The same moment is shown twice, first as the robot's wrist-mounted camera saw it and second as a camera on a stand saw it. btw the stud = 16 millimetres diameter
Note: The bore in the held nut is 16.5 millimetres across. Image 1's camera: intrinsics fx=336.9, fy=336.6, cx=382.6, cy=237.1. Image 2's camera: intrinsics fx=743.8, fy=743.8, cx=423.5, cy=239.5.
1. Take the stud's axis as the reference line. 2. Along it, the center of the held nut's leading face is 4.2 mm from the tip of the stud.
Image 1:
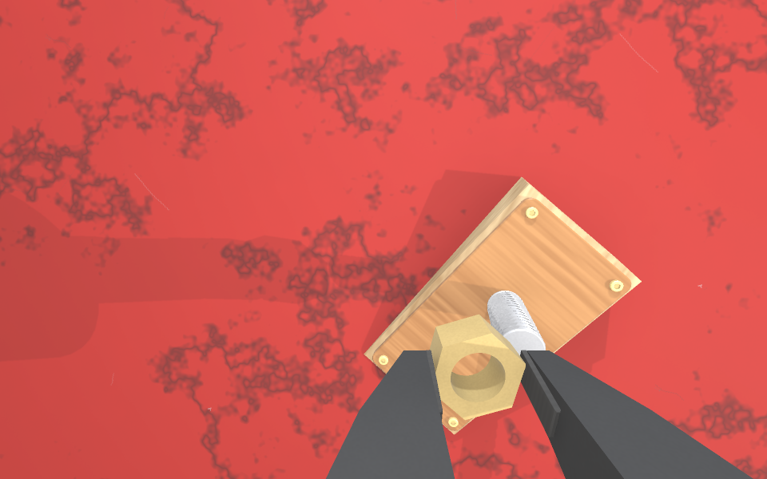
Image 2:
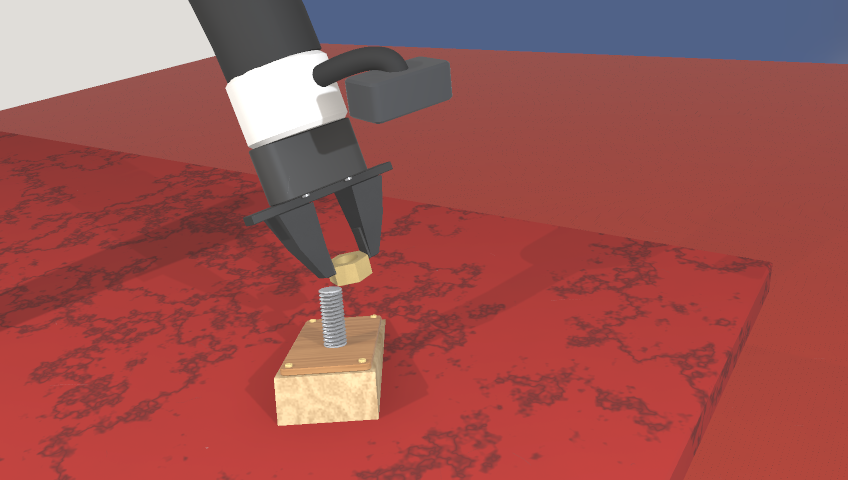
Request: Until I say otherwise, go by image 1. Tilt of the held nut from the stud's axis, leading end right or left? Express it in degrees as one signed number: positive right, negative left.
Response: -11
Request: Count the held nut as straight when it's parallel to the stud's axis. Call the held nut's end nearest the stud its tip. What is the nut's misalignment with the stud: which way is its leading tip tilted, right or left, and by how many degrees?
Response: Left, 11 degrees
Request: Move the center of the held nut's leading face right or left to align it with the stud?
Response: Right
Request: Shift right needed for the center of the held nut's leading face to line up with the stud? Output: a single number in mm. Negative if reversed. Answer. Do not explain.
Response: 18
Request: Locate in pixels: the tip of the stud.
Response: (521, 350)
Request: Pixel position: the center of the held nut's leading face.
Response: (466, 353)
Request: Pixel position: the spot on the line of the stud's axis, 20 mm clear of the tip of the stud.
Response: (535, 387)
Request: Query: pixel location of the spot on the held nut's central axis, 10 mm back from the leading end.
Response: (474, 370)
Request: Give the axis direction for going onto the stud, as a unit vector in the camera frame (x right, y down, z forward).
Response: [0.20, -0.19, 0.96]
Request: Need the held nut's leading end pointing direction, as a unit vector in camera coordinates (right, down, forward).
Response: [0.00, -0.19, 0.98]
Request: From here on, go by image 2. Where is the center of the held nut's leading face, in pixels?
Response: (351, 277)
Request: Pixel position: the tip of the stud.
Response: (330, 289)
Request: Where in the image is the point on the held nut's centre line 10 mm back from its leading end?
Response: (347, 263)
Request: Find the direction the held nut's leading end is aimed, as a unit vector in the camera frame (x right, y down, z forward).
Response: [0.22, 0.93, 0.30]
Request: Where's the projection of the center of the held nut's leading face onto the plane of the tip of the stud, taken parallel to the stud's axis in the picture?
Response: (352, 283)
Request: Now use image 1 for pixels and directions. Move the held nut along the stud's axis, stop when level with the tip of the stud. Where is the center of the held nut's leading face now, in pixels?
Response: (466, 347)
